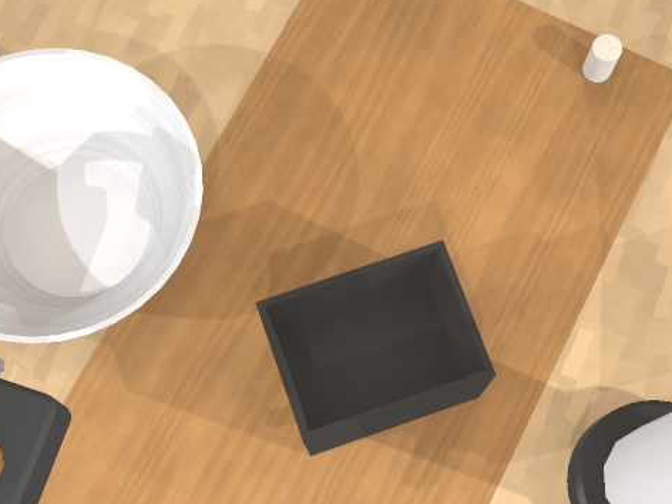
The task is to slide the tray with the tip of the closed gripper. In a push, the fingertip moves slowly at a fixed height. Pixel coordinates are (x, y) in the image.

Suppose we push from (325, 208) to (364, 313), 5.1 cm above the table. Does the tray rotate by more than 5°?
No
